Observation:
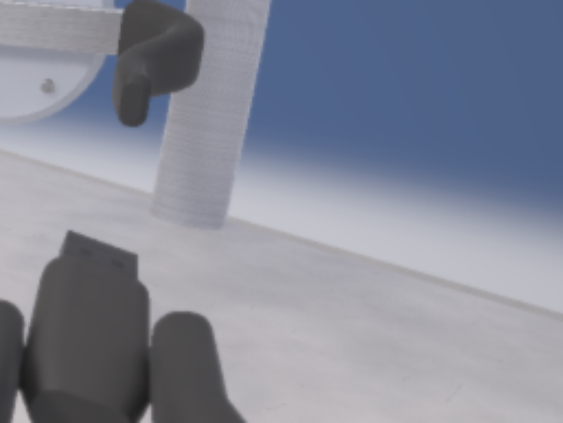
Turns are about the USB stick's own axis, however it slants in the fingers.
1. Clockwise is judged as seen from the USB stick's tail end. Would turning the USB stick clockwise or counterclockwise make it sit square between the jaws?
Counterclockwise
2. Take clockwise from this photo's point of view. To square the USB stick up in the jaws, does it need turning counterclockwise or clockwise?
Counterclockwise
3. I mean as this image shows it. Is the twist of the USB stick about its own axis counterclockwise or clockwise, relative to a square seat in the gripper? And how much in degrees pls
Clockwise, 17°
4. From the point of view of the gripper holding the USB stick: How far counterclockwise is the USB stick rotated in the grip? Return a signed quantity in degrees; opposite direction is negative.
-17
